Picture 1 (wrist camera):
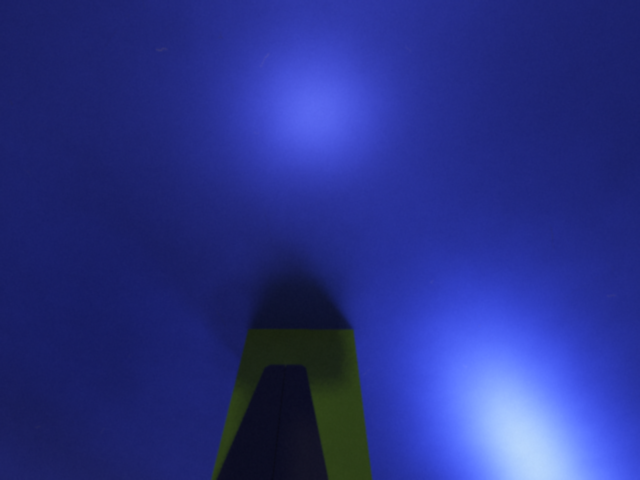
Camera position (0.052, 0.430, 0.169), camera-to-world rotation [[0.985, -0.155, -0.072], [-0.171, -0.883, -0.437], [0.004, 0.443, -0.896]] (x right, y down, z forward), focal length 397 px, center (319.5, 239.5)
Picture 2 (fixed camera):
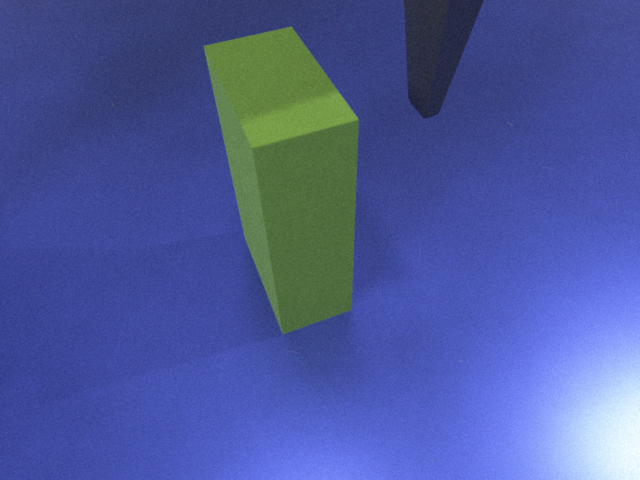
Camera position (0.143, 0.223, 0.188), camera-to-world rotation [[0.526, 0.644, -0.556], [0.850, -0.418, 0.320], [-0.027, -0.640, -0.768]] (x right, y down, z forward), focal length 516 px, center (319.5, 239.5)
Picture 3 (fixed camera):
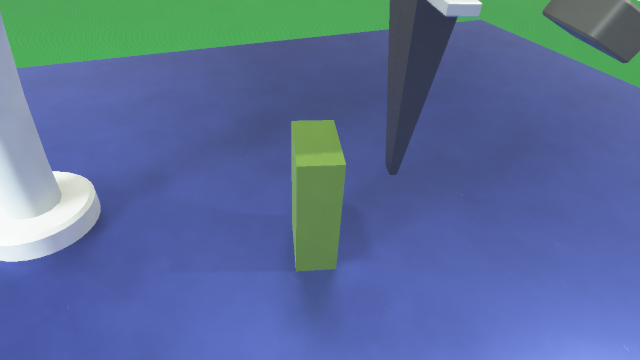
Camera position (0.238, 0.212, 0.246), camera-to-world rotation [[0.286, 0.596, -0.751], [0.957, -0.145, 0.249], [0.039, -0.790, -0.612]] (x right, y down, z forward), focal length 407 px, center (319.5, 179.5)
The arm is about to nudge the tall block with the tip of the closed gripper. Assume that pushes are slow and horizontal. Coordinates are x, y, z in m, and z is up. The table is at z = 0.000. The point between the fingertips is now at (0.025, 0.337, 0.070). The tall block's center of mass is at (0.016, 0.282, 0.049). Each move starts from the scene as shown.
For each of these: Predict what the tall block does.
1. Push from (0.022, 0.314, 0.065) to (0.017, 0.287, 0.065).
It starts to tip over.
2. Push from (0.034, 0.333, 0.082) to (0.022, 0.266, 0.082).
It starts to tip over.
